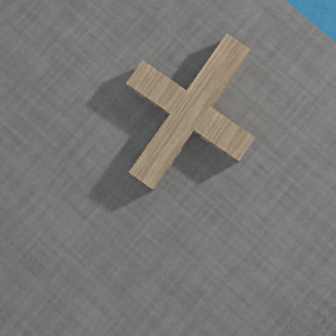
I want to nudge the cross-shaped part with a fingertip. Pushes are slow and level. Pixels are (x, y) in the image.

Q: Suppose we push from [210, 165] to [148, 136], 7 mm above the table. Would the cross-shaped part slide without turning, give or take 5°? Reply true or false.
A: false
